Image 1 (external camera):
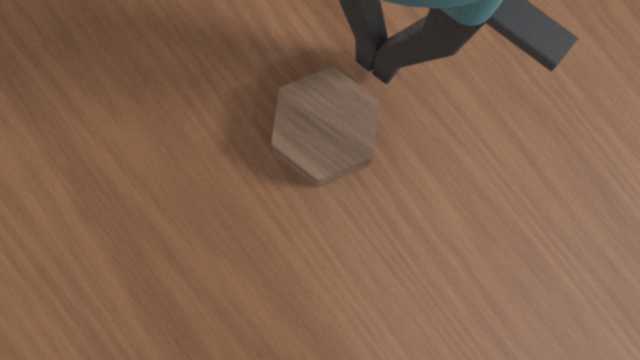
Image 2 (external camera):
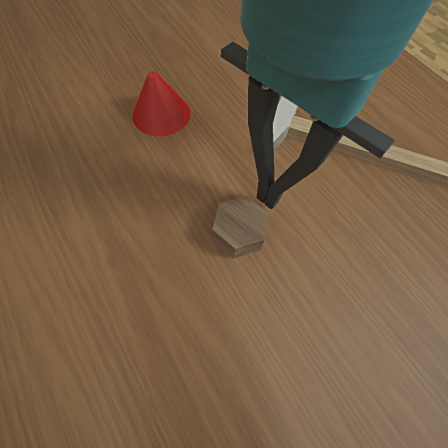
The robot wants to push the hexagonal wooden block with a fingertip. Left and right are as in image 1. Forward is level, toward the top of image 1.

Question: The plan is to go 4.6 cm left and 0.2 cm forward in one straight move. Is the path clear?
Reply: No
